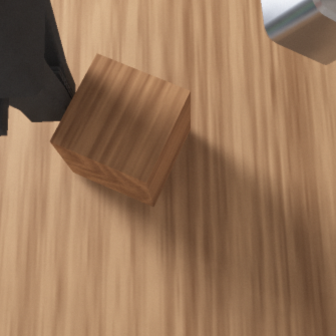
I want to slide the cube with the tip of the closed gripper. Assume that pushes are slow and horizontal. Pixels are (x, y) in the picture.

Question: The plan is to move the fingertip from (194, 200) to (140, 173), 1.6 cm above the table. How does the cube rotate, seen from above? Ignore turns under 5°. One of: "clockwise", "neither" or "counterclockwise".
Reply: clockwise
